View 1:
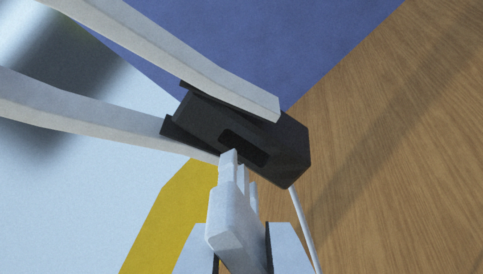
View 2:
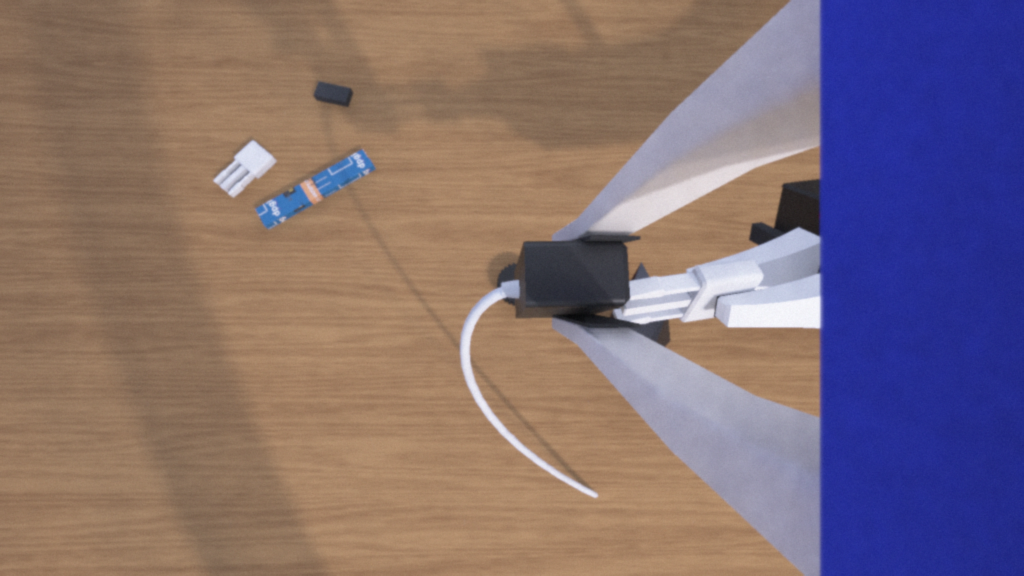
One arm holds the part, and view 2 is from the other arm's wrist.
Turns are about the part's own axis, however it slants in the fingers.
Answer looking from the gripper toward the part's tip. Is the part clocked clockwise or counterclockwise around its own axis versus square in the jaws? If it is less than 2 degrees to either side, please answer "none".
Counterclockwise

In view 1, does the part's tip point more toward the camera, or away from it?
Away

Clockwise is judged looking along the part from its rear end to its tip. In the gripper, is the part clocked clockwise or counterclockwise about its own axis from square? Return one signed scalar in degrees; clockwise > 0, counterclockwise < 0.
-27

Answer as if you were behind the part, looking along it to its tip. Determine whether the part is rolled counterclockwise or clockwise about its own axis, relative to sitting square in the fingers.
Counterclockwise

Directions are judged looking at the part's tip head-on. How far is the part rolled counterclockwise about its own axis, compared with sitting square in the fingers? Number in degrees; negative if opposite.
-27
